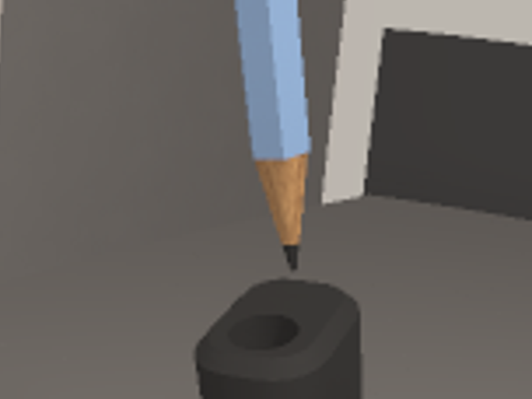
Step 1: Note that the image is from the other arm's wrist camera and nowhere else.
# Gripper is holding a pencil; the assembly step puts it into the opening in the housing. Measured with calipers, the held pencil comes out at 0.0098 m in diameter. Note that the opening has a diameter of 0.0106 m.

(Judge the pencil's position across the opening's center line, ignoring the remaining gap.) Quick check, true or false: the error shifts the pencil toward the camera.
False
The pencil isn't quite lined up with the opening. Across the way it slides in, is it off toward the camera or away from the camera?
away
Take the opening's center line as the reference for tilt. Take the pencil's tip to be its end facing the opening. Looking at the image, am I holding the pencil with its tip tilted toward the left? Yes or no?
No
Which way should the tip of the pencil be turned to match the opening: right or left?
Left
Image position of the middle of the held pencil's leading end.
(293, 270)
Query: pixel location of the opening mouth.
(263, 331)
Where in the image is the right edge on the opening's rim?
(299, 328)
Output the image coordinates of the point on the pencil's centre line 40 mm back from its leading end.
(267, 24)
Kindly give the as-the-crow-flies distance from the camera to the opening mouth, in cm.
13.5 cm
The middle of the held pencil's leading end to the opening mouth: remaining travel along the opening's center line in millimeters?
2 mm
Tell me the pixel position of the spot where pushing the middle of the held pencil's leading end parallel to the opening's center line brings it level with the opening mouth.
(294, 280)
